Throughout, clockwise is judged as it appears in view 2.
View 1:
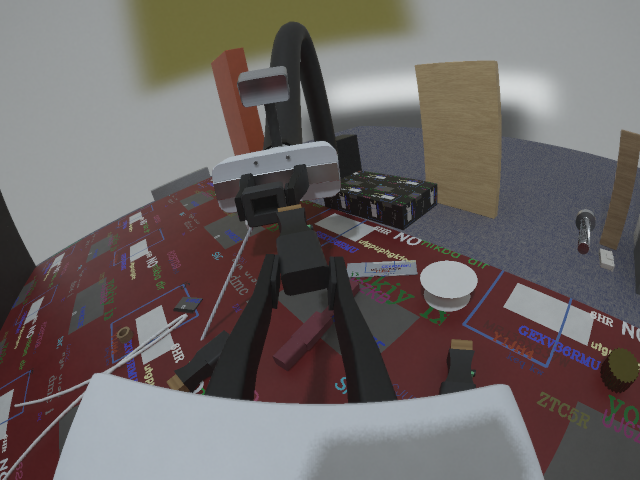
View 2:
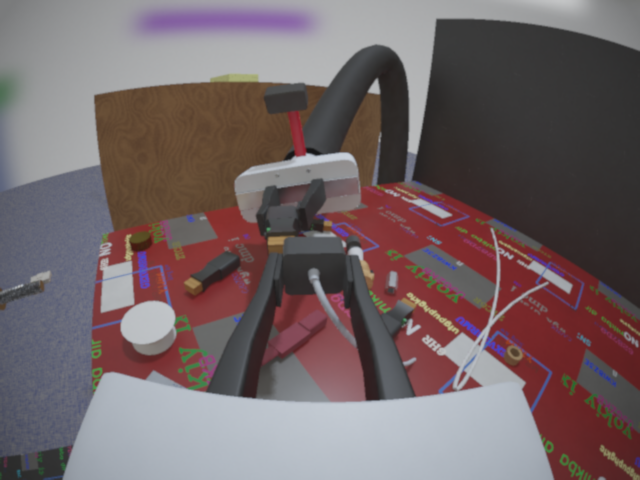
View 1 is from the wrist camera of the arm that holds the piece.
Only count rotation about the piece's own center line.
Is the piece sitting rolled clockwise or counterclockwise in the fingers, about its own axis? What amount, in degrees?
clockwise, 9°
